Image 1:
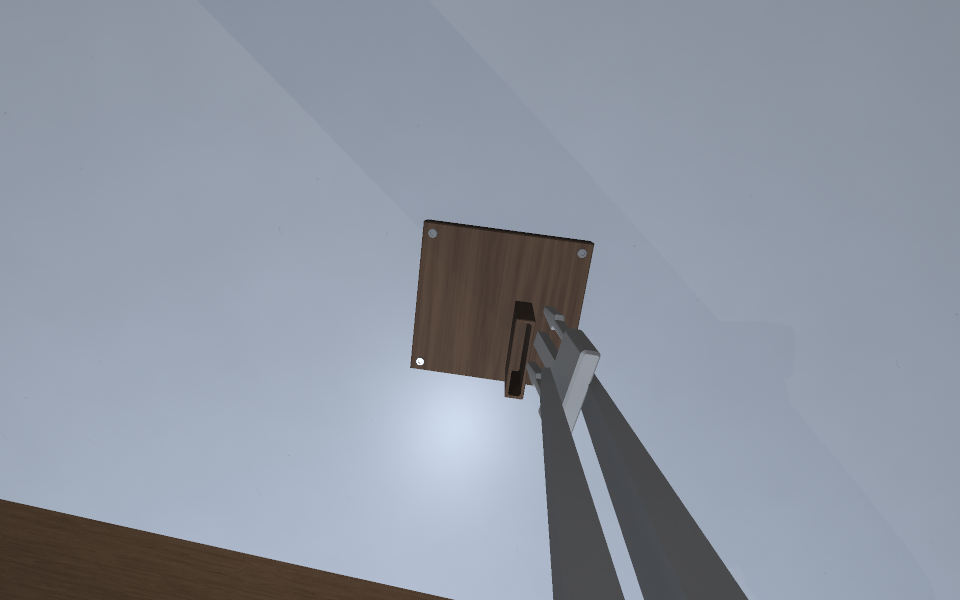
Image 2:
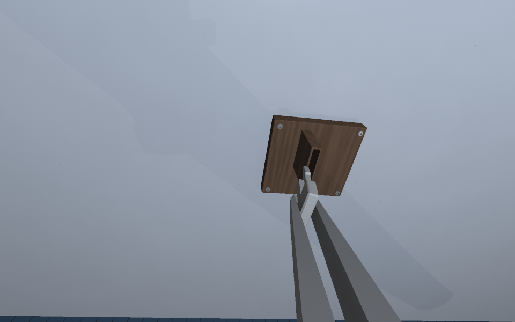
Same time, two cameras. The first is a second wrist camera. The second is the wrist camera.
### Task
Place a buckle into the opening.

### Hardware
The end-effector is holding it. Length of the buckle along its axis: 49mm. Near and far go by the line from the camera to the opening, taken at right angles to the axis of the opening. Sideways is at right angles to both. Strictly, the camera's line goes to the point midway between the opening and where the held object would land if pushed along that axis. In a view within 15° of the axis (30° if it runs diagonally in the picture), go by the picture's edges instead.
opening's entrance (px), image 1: (519, 360)
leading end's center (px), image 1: (539, 338)
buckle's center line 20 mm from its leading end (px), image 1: (552, 360)
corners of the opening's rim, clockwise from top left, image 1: (519, 322), (532, 324), (520, 396), (507, 395)
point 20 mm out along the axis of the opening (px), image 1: (520, 378)
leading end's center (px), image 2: (300, 182)
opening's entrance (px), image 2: (311, 168)
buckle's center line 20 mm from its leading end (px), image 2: (301, 195)
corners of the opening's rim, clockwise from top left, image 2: (313, 149), (320, 149), (309, 186), (302, 186)
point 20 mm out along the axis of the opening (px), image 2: (318, 183)
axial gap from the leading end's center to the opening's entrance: 2.7 mm
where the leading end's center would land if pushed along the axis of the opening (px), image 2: (299, 180)
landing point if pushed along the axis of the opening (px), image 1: (539, 336)
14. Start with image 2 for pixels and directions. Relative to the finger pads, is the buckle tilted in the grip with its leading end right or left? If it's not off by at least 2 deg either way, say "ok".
right
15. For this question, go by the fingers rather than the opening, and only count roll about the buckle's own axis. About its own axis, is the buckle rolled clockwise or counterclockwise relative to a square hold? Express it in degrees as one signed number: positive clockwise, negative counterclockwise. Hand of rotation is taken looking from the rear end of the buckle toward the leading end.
14.7
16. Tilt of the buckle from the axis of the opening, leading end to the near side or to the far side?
far side
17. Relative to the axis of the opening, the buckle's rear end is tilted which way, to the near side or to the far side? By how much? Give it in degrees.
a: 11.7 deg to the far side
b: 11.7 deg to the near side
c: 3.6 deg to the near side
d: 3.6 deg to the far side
b
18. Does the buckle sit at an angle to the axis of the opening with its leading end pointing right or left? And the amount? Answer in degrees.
6.8 deg right
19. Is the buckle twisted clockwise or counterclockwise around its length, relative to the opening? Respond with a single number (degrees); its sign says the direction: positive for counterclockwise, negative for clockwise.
-6.0
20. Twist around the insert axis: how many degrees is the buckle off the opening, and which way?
6.0°, clockwise
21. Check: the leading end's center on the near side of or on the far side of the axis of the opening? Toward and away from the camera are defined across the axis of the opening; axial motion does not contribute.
far side
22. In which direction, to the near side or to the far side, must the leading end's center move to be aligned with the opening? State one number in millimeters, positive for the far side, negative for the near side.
-7.2
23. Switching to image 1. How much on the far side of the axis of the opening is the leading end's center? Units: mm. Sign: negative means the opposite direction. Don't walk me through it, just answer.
-10.7
